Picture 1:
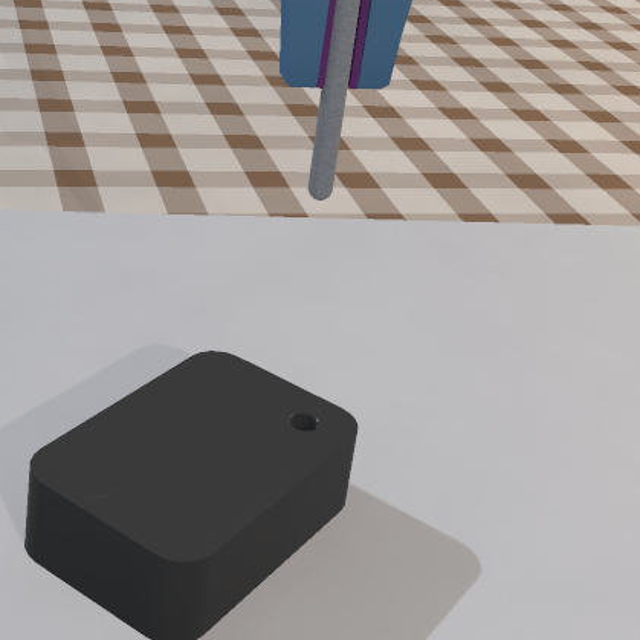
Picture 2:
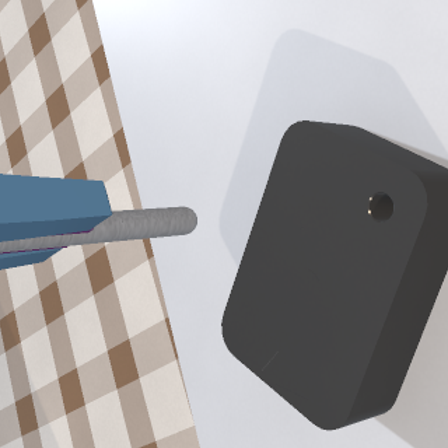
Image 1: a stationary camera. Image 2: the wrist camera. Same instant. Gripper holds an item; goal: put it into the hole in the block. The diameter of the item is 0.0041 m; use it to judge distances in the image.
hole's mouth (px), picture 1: (303, 421)
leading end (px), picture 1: (318, 198)
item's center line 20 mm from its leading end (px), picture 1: (334, 87)
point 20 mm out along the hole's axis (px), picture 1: (318, 324)
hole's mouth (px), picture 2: (380, 207)
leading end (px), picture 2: (193, 219)
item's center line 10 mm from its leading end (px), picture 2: (140, 224)
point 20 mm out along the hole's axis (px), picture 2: (312, 208)
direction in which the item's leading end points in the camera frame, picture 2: [0.72, 0.02, 0.69]
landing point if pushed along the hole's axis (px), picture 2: (367, 215)
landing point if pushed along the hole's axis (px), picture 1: (285, 422)
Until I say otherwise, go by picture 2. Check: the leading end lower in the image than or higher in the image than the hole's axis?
lower
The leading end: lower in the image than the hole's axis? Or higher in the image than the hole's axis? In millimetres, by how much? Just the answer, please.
lower, 1.4 mm
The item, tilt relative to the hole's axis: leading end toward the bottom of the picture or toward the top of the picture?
up
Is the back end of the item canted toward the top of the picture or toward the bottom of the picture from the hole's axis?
down
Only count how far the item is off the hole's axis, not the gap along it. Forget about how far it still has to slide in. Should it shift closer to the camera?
Yes
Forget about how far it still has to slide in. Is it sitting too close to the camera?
No
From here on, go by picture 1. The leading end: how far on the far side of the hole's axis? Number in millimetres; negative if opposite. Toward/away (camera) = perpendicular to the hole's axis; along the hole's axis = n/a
-1.3
